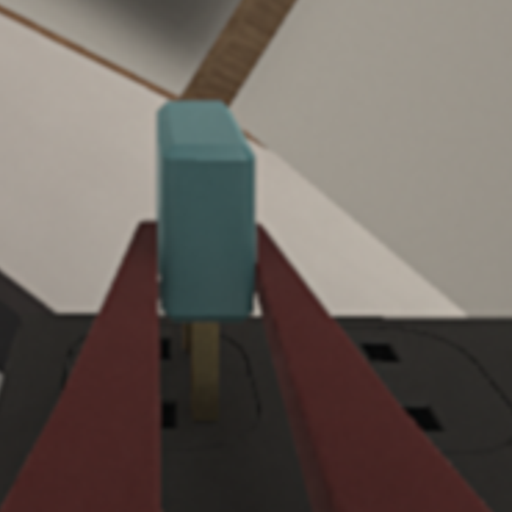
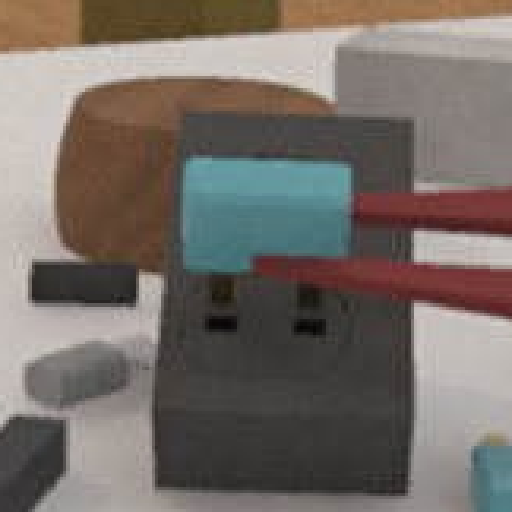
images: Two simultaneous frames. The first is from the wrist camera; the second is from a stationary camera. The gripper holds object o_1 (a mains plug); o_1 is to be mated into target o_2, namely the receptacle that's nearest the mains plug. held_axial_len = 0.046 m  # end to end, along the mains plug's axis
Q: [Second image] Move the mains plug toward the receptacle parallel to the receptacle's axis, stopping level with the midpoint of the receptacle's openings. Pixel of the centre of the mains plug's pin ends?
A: [265, 302]

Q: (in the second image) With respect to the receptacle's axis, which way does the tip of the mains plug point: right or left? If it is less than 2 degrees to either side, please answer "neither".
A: neither

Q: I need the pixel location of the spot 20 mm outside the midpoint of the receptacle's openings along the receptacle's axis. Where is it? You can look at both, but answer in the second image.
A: [265, 272]

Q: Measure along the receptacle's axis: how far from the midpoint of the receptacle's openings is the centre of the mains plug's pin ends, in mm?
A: 0.2 mm

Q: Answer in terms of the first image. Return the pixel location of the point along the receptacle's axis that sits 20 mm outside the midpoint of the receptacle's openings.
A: [158, 265]

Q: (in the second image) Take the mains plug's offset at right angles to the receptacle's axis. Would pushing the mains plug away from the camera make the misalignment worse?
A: Yes

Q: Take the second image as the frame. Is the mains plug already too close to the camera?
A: No

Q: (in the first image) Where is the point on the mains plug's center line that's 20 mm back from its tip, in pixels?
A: [199, 265]

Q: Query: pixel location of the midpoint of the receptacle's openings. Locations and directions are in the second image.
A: [265, 324]

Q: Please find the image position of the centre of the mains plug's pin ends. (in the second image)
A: [265, 302]

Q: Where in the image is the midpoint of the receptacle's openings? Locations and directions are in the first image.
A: [157, 378]

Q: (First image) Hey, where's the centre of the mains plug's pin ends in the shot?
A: [199, 377]

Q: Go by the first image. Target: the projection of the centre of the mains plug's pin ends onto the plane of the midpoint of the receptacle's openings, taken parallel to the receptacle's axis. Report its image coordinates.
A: [199, 378]

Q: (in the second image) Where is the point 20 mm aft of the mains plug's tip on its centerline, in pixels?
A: [266, 249]

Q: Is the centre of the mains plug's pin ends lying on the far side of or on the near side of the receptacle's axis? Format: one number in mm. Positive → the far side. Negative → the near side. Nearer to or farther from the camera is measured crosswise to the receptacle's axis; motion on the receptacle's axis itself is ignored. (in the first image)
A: 0.6

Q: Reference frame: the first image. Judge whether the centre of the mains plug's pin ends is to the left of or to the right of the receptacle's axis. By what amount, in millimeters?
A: 7.2 mm right

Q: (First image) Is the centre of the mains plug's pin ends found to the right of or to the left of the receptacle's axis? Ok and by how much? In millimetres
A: 7.2 mm right
